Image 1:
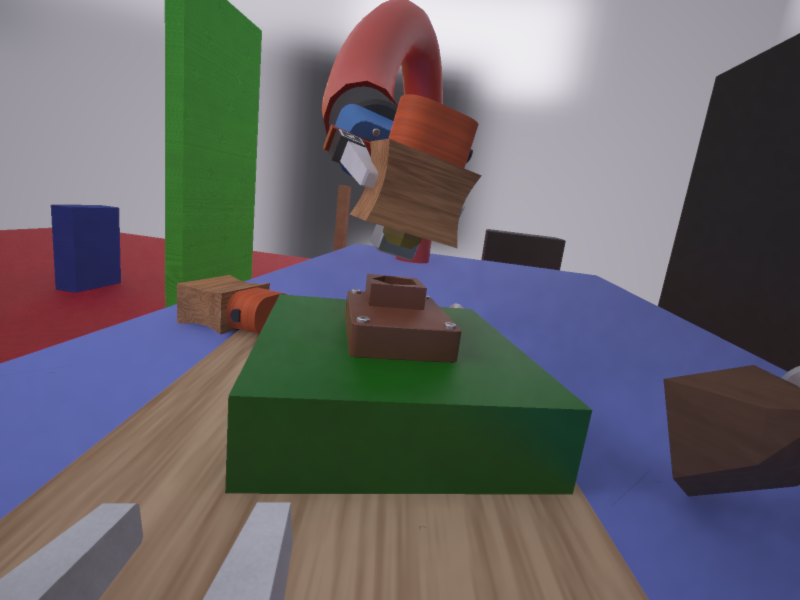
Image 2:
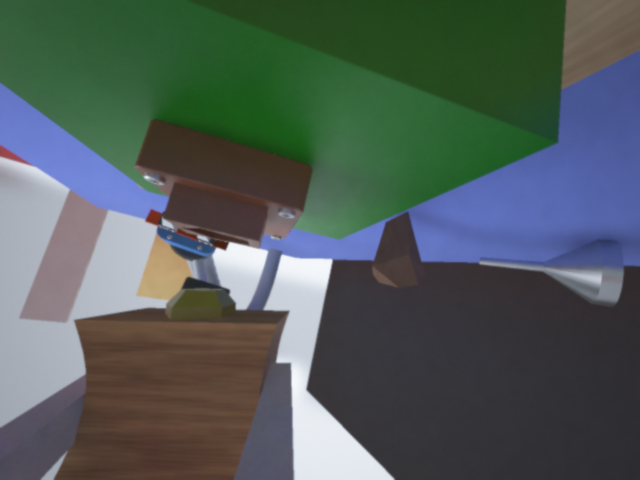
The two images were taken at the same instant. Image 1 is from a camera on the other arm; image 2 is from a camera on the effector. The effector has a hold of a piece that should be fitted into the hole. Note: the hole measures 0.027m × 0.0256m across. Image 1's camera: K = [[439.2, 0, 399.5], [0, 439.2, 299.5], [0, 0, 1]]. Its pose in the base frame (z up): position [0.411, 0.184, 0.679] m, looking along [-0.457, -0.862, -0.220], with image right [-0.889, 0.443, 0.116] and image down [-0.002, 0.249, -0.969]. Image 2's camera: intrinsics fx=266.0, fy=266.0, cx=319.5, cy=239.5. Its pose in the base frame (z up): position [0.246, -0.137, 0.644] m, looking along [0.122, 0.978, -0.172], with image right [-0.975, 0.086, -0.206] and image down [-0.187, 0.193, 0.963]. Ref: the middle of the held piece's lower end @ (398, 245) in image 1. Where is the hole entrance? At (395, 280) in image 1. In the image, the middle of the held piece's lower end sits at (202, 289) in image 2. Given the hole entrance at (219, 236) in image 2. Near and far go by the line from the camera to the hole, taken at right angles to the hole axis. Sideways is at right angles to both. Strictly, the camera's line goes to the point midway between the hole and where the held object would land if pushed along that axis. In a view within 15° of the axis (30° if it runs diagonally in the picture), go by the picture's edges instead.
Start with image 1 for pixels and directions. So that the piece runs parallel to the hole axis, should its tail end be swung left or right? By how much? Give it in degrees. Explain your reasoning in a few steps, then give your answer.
Leading end at (398, 245)
50 mm back along its center line: (425, 160)
If it were straight, that would be at (409, 156)
The difference has a component of 16.4 px right
At about 1.77 px/mm, that's 16.4 / 1.77 = 9.3 mm
Its tail end leans asin(9.3 / 50) = 11° that way, so its leading end points left
Final answer: 11° left

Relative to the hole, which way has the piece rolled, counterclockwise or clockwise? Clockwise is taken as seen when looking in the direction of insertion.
Counterclockwise
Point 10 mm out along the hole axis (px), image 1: (397, 263)
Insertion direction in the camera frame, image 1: [-0.12, 0.97, 0.22]
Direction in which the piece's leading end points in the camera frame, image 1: [-0.30, 0.94, 0.17]
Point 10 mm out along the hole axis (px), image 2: (212, 262)
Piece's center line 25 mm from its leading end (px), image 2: (196, 365)
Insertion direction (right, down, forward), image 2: [0.21, -0.96, 0.17]
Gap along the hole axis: 20.0 mm
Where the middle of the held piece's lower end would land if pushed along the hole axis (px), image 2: (218, 234)
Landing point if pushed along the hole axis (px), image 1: (394, 278)
